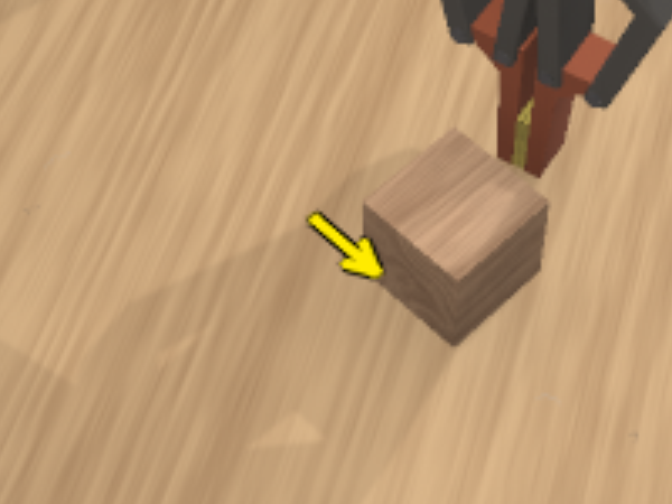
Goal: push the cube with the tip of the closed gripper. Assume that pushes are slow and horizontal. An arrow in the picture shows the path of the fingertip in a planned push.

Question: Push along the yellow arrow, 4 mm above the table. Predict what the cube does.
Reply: It slides, and turns counterclockwise by about 25° (seen from above).
